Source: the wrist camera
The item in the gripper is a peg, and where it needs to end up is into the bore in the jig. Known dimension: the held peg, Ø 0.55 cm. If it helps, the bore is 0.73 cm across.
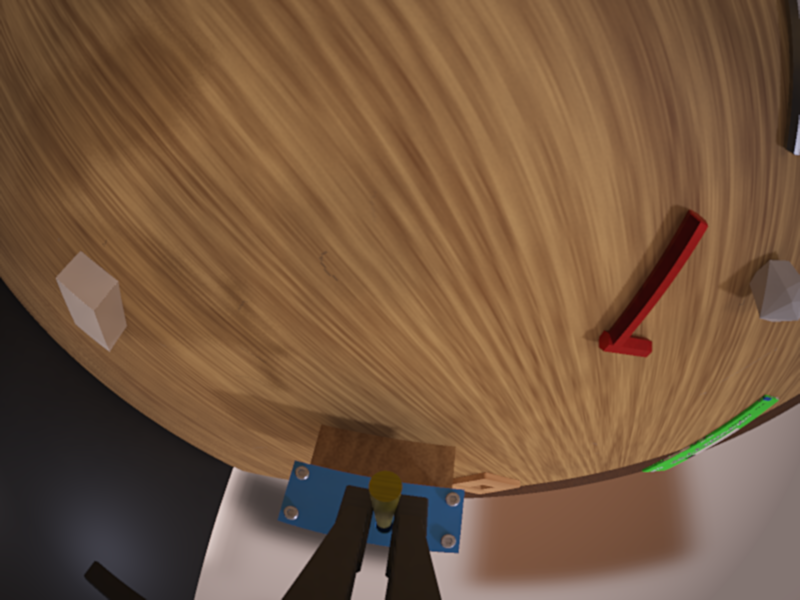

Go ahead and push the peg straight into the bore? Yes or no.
Yes. It's lined up and straight, so push it straight in.
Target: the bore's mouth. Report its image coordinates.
(384, 525)
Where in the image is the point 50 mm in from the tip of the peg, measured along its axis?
(384, 501)
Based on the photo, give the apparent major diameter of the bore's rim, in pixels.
17 px
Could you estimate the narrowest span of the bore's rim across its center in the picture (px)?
15 px
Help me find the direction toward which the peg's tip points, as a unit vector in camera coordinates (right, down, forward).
[-0.05, 0.71, 0.70]
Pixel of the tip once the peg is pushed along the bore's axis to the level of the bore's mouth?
(382, 524)
